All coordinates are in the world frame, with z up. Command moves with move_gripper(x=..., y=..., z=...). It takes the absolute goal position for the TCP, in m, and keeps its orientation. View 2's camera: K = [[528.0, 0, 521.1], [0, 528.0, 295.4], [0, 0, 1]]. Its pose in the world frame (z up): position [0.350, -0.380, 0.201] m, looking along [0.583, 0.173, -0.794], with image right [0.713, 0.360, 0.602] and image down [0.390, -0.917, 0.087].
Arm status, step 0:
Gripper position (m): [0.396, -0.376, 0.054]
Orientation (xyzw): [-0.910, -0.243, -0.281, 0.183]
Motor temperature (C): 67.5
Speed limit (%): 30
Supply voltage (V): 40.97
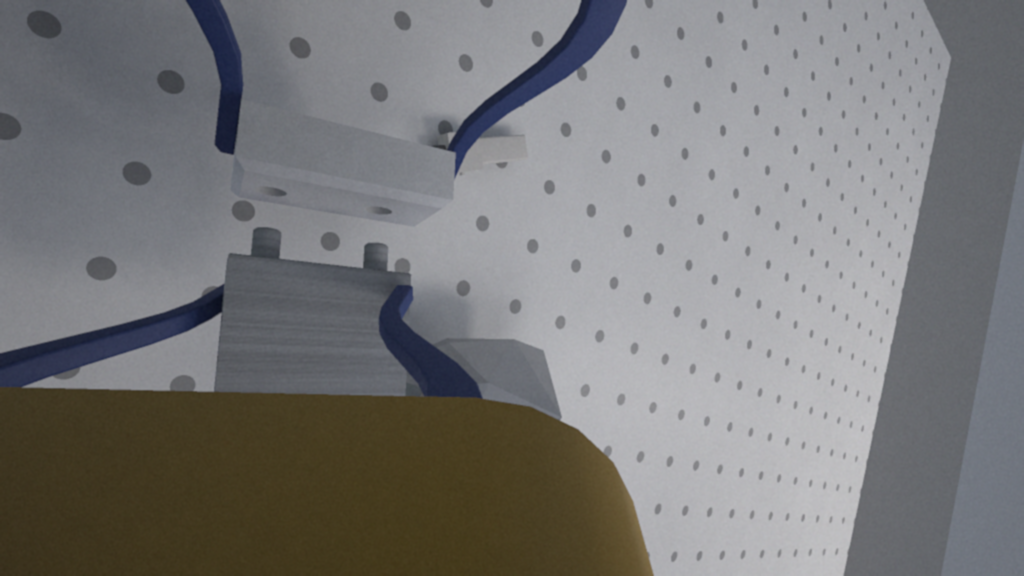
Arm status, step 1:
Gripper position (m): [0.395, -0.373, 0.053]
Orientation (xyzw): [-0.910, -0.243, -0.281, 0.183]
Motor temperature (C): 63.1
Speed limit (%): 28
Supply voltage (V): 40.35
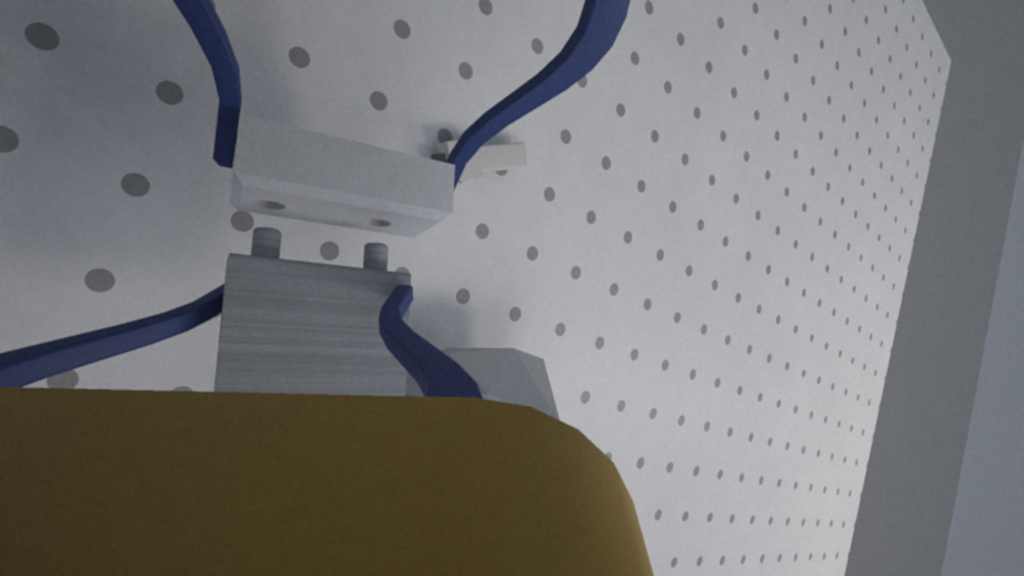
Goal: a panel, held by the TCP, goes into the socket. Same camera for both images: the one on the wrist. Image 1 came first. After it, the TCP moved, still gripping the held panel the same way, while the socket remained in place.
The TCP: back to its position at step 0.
move_gripper(x=0.396, y=-0.376, z=0.054)
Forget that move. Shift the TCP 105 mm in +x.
move_gripper(x=0.500, y=-0.373, z=0.053)
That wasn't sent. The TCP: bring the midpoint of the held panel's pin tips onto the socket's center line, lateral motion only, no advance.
move_gripper(x=0.395, y=-0.373, z=0.053)
